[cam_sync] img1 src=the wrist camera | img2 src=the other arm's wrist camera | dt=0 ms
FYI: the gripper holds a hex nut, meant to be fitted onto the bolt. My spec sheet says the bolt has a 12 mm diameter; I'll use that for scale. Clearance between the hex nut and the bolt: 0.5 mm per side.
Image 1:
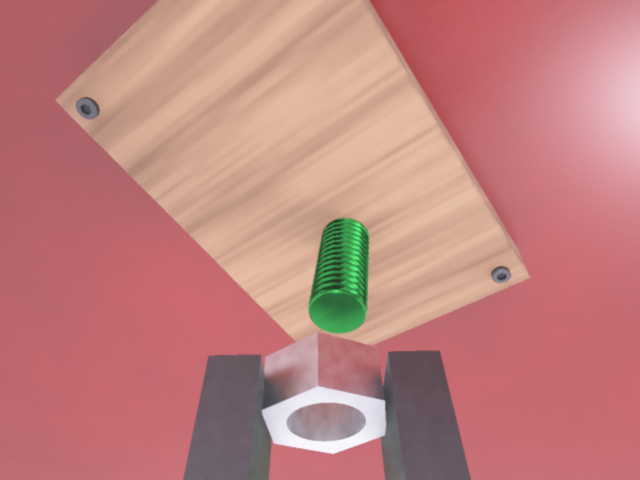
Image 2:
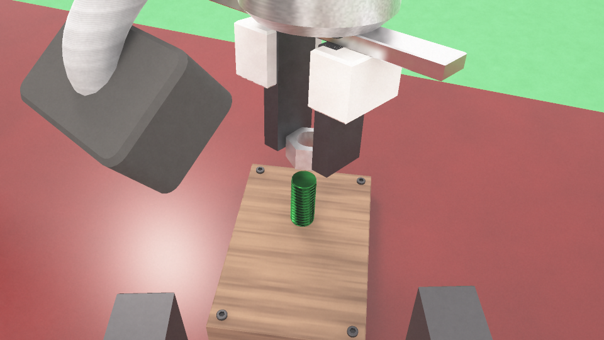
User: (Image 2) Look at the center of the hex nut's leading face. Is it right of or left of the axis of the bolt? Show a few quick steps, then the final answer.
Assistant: Leading end at x=310, y=158, bolt at x=303, y=179
Gap along the axis ≈ 12.0 mm
Pushed straight on, it lands at x=309, y=177
Its miss has a component of 5.3 px right
Scale that way ≈ 2.18 px/mm
Offset = 5.3 / 2.18 = 2.4 mm
Final answer: right

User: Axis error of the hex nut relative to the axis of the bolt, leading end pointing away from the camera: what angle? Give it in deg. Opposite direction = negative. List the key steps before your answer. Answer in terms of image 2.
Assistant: Leading end at x=310, y=158
10 mm back along its center line: x=311, y=139
If it were straight, that would be at x=311, y=141
The difference has a component of 2.6 px away from the camera
At about 1.52 px/mm, that's 2.6 / 1.52 = 1.7 mm
Its tail end leans asin(1.7 / 10) = 10° that way, so its leading end points towards the camera
Final answer: -10

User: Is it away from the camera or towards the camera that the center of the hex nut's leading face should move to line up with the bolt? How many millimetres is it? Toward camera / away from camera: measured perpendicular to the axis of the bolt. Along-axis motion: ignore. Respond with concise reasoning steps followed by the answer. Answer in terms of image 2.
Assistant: Image 2: leading end at x=310, y=158, bolt at x=303, y=179
Image 1: leading end at x=325, y=368, bolt at x=337, y=313
Let g be the gap along the axis, d the offset away from image 2's camera, and s the offset to the right in image 2
s ≈ 2.4 mm
In image 2 it looks 9.1 mm out along the axis: 0.7 g + 0.71 d - 0.01 s = 9.1
In image 1 it looks -1.1 mm across the axis (right is positive): 0.7 d - 0.71 s = -1.1
Solving: g = 12.2 mm, d = 0.9 mm
Final answer: 0.9 mm towards
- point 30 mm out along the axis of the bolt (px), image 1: x=321, y=456
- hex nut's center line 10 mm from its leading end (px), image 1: x=326, y=422
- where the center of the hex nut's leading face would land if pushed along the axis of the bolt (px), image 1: x=330, y=321

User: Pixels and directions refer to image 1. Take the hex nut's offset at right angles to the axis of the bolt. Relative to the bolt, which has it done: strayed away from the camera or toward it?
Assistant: away

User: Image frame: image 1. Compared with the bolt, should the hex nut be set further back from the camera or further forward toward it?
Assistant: Further forward
